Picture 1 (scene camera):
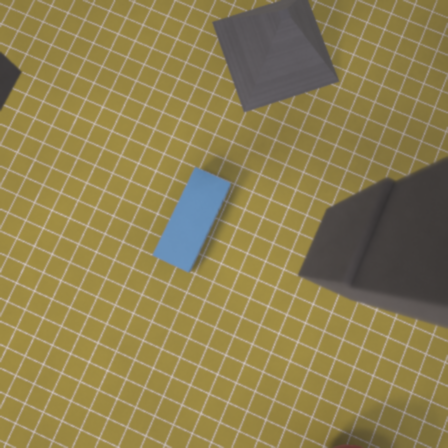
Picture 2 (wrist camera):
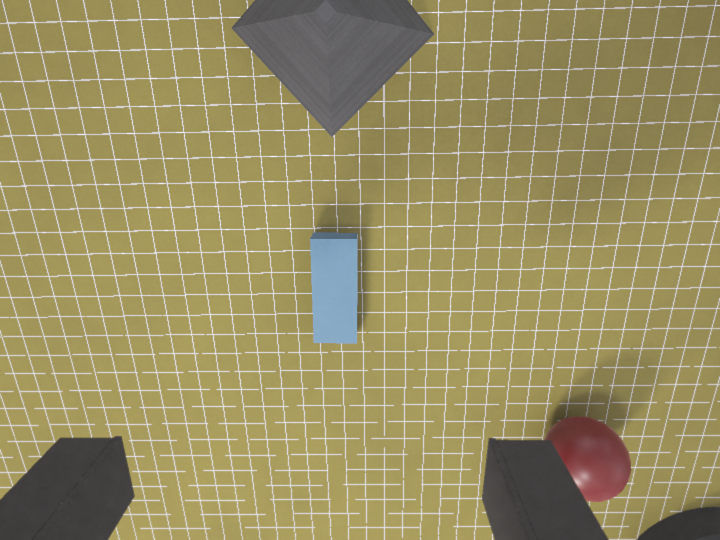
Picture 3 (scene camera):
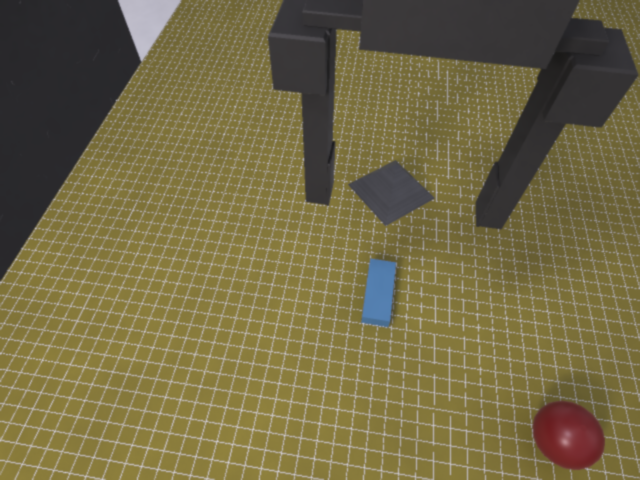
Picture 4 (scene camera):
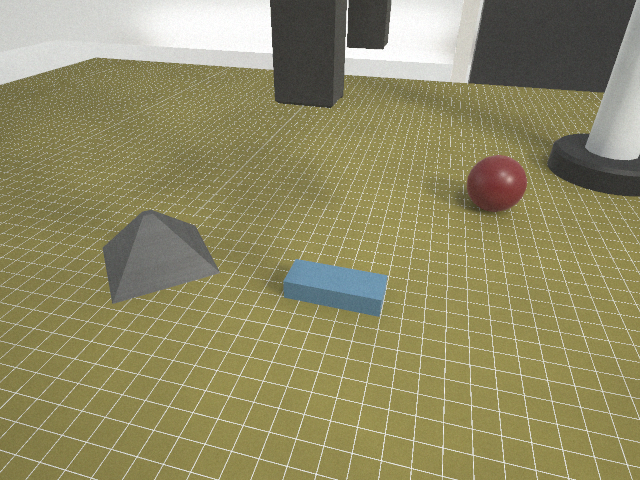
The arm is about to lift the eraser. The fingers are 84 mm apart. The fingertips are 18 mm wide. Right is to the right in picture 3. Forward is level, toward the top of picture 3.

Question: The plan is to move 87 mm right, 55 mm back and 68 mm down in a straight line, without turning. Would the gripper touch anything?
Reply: No
